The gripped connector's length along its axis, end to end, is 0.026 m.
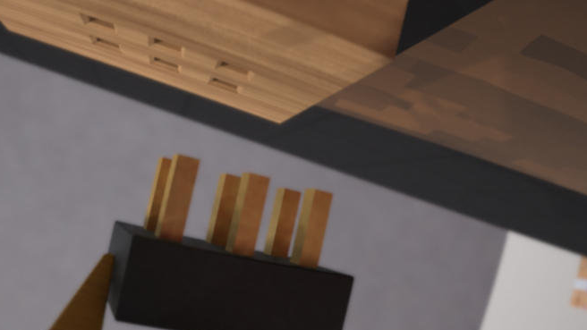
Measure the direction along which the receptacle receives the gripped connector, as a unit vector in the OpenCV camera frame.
[0.31, -0.94, 0.15]
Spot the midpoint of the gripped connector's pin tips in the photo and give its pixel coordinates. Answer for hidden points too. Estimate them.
(243,175)
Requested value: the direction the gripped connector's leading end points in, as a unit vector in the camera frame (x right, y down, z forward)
[0.22, -0.96, 0.16]
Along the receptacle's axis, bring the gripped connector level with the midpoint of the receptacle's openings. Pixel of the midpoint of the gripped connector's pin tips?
(269,93)
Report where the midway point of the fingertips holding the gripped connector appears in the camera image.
(211,295)
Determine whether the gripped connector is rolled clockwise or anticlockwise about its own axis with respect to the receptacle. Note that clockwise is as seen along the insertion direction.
clockwise
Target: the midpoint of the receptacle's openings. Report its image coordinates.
(165,56)
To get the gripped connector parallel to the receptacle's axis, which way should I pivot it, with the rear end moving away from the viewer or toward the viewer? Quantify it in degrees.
away, 1.2 degrees
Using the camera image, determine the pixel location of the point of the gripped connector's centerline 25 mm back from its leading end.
(212,314)
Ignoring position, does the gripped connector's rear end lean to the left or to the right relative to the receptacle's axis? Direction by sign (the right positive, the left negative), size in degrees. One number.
5.3
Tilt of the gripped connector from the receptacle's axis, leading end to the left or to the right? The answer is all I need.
left
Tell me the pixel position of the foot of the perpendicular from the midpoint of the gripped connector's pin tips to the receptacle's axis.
(135,138)
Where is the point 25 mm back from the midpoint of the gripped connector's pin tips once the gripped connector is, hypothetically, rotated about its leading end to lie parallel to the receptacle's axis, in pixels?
(199,310)
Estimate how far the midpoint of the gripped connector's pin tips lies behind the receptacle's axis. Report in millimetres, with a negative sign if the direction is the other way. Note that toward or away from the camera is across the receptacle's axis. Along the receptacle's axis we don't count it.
0.7
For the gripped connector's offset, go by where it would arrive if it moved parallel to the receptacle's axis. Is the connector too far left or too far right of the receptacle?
right
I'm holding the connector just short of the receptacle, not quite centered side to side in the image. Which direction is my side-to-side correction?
Leftward.
